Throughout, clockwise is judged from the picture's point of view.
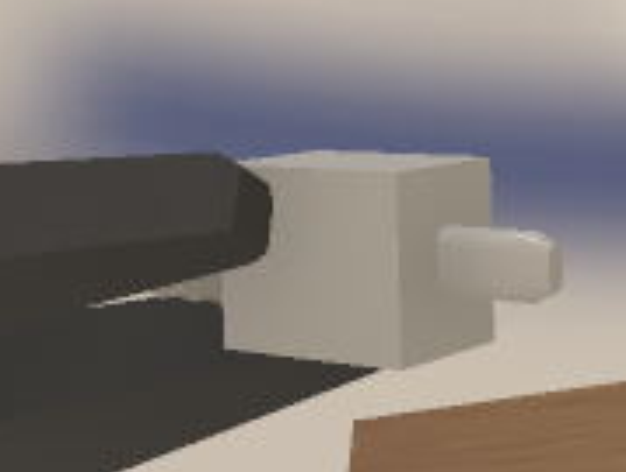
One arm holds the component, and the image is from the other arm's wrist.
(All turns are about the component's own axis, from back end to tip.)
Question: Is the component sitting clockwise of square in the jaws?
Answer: No
